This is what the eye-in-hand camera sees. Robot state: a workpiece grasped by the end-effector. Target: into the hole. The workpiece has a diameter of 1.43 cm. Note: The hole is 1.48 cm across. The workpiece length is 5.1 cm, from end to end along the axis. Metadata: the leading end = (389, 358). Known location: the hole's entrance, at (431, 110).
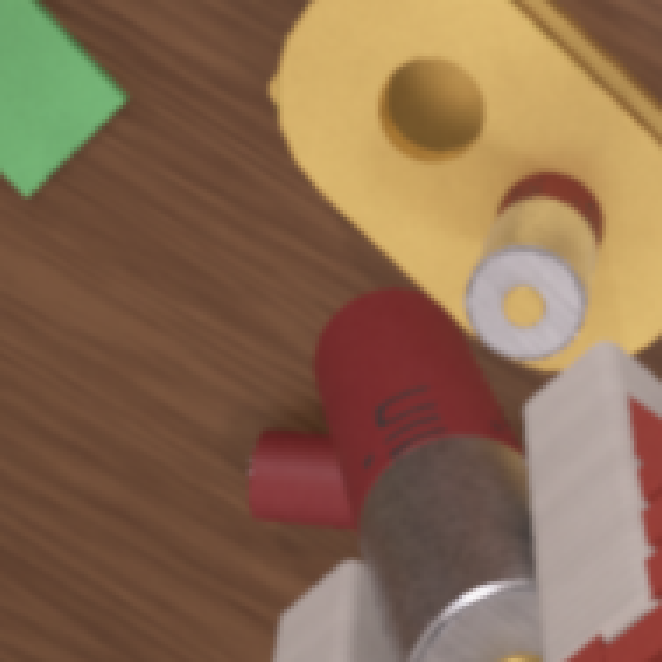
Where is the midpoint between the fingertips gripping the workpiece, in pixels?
(486, 524)
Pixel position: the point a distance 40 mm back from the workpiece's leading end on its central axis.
(482, 596)
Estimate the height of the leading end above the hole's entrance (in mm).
67.0 mm
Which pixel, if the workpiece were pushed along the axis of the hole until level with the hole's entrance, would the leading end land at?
(486, 171)
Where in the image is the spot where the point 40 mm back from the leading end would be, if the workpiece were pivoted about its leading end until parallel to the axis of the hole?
(273, 582)
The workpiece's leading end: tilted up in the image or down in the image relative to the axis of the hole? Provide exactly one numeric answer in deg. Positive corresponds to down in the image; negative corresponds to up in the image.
-2
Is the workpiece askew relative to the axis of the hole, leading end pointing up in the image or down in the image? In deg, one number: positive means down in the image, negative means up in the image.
-2
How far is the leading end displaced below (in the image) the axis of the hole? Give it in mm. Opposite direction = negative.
8.2
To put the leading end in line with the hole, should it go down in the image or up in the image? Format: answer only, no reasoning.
Up
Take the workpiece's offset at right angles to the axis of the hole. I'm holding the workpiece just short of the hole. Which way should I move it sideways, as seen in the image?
Left.
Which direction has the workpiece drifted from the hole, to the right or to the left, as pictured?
It has drifted to the right.
